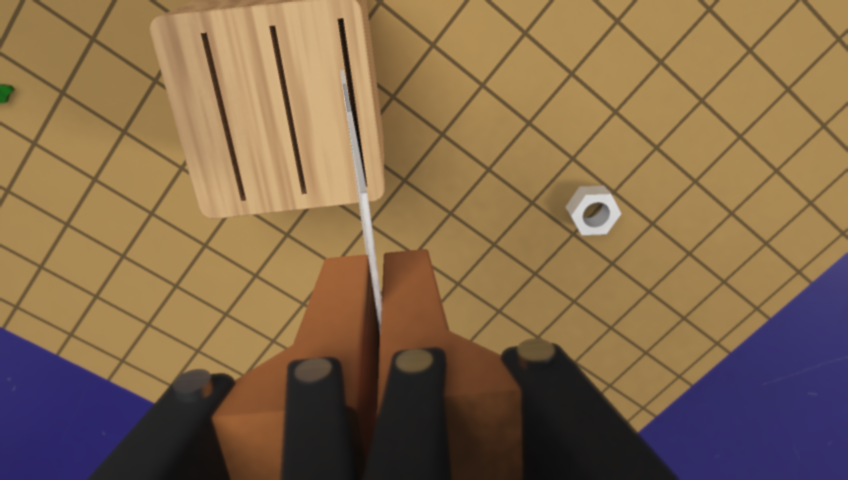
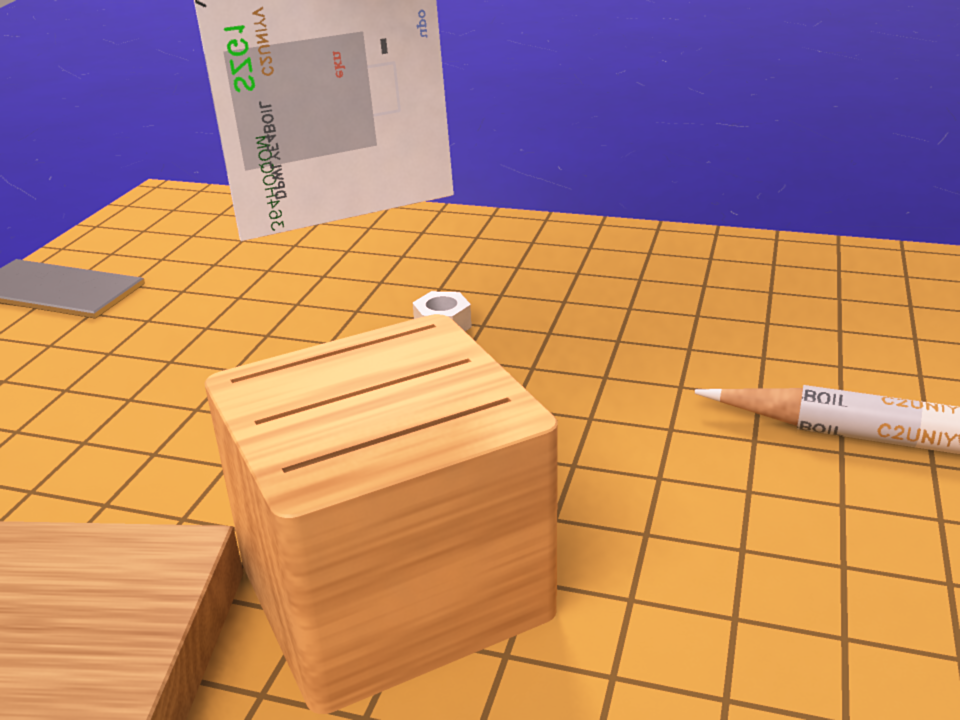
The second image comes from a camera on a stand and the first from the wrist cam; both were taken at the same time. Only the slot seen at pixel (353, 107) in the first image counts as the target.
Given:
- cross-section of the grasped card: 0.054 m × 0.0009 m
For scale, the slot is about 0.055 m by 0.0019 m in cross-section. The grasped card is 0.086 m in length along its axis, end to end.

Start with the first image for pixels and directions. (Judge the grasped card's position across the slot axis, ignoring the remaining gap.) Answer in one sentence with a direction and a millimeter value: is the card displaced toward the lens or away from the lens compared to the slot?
It is displaced 7.4 mm away from the lens.
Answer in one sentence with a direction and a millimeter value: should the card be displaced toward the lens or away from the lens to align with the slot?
It should be displaced 7.4 mm toward the lens.
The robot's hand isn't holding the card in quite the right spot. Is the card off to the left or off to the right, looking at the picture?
It's off to the right.
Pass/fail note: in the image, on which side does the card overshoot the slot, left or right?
Right
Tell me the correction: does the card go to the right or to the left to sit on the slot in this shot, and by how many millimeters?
To the left, 2.6 millimeters
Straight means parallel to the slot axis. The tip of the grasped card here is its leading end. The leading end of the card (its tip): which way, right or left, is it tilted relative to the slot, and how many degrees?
Left, 5°
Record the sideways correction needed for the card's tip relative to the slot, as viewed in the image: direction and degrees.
Right, 5°
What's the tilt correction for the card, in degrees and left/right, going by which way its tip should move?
5° right
